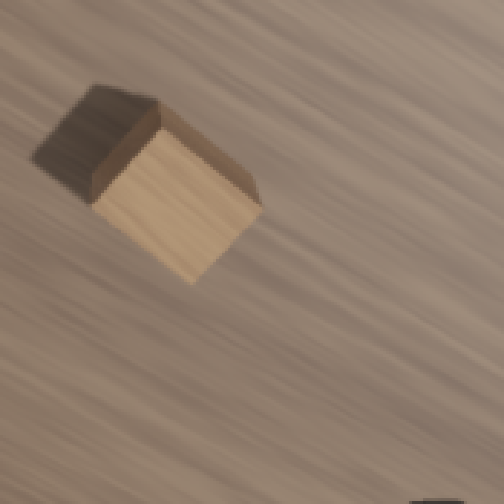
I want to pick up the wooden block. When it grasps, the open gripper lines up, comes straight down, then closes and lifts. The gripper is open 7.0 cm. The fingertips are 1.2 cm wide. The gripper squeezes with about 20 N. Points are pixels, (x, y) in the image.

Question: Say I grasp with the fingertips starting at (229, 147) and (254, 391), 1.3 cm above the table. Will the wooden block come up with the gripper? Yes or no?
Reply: No
